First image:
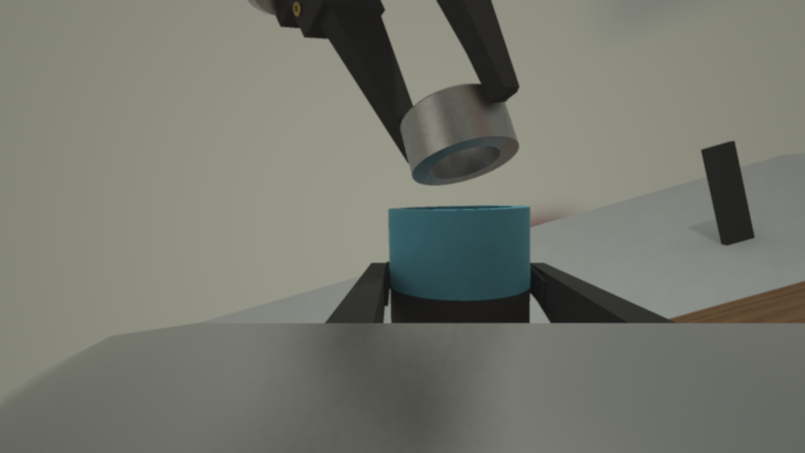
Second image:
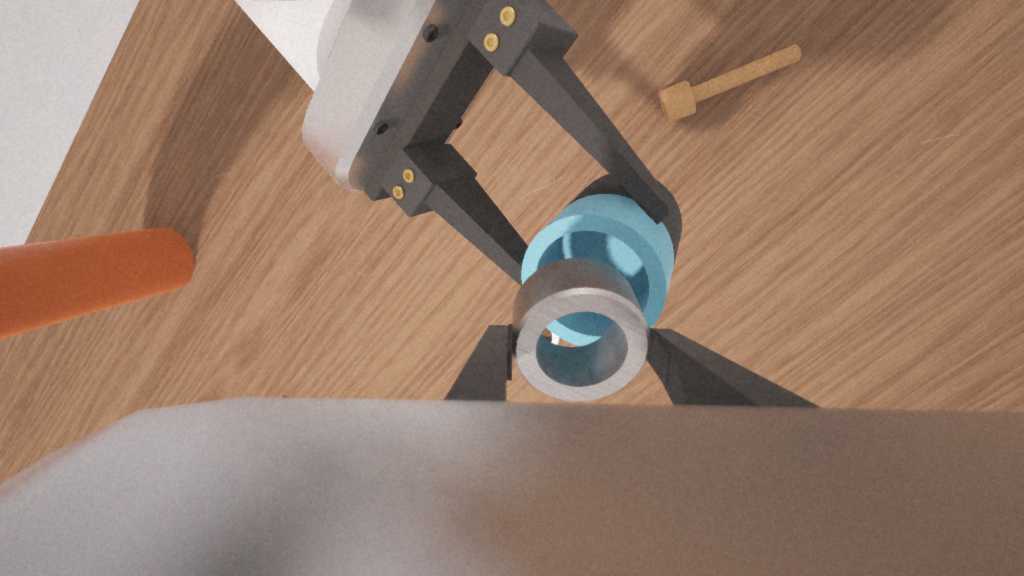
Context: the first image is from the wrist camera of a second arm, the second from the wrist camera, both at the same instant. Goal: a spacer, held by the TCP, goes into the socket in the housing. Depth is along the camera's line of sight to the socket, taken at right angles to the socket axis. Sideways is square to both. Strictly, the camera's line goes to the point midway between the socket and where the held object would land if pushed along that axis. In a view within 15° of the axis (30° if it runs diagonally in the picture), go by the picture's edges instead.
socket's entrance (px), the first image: [457, 207]
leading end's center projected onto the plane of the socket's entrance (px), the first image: [465, 207]
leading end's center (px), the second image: [573, 313]
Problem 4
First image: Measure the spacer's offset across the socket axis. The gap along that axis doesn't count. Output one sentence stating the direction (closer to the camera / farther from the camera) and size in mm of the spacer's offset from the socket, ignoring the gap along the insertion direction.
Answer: The spacer is 1.1 mm farther from the camera.
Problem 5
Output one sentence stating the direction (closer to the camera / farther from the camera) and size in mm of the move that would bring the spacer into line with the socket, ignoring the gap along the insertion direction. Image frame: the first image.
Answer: Move it 1.1 mm closer to the camera.
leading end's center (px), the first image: [464, 163]
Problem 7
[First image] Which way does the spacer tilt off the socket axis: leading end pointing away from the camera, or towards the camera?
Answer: towards
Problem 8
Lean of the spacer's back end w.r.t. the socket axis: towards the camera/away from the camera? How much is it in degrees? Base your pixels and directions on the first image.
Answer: away, 16°
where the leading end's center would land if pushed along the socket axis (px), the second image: [585, 292]
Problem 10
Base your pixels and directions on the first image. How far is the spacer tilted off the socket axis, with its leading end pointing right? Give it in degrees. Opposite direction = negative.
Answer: 14
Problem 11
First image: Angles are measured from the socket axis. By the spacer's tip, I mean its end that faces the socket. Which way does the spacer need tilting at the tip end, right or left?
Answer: Left
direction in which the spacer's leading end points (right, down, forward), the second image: [0.01, -0.47, 0.88]
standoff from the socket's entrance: 13.0 mm
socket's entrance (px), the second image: [589, 285]
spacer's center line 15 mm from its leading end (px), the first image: [452, 119]
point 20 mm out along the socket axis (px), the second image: [570, 318]
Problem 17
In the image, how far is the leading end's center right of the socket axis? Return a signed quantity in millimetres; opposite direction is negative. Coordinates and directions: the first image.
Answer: 2.4
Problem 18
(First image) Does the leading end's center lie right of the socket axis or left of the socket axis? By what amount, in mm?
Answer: right, 2.4 mm
